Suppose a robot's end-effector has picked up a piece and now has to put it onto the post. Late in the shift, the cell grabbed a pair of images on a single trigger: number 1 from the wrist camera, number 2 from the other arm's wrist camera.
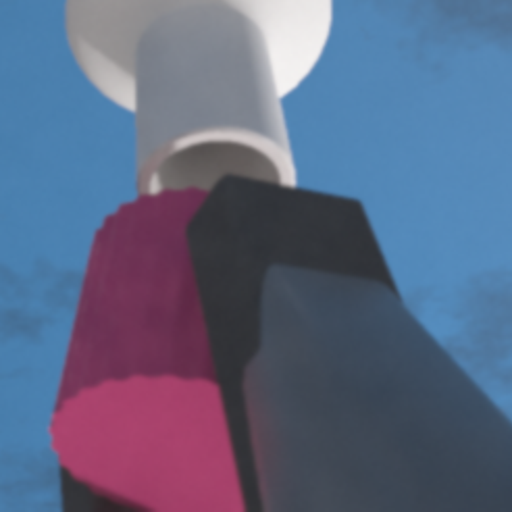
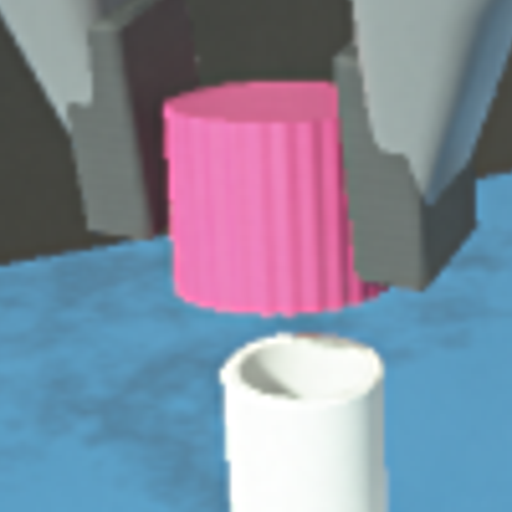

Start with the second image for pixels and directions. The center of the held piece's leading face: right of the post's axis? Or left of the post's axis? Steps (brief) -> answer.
Leading end at (285, 282), post at (303, 367)
Gap along the axis ≈ 7.9 mm
Pushed straight on, it lands at (289, 359)
Its miss has a component of 13.4 px left
Scale that way ≈ 10.84 px/mm
Offset = 13.4 / 10.84 = 1.2 mm
=> left
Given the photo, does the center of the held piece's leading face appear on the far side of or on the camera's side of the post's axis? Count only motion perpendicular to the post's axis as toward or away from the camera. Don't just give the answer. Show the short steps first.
The second image: leading end at (285, 282), post at (303, 367)
The first image: leading end at (203, 267), post at (215, 187)
Let g be the gap along the axis, d the offset away from the second image's camera, and s the offset to the right in the second image
s ≈ -1.2 mm
In the second image it looks 7.8 mm out along the axis: 0.89 g + 0.46 d = 7.8
In the first image it looks -1.8 mm across the axis (right is positive): -1.0 d + 0.03 s = -1.8
Solving: g = 7.9 mm, d = 1.8 mm
=> far side
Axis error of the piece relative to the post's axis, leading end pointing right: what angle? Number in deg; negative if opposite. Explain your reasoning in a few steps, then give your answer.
Leading end at (285, 282)
10 mm back along its center line: (281, 174)
If it were straight, that would be at (280, 179)
The difference has a component of 0.6 px right
At about 11.31 px/mm, that's 0.6 / 11.31 = 0.1 mm
Its tail end leans asin(0.1 / 10) = 1° that way, so its leading end points left
=> -1
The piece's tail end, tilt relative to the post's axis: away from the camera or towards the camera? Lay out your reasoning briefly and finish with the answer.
If it were straight, the piece would be seen about 65° from end-on
It's seen about 74° from end-on
Its tail end leans 74 - 65 = 9° away from the camera, so its leading end points towards the camera
=> away
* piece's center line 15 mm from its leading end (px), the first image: (187, 435)
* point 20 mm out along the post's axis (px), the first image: (237, 388)
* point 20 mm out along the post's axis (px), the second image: (294, 163)
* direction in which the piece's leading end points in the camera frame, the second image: [0.01, 0.94, 0.34]
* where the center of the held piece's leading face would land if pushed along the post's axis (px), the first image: (198, 198)
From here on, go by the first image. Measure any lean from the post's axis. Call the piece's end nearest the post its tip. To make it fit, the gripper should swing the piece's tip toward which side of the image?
Left
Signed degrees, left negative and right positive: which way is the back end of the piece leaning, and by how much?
-9°
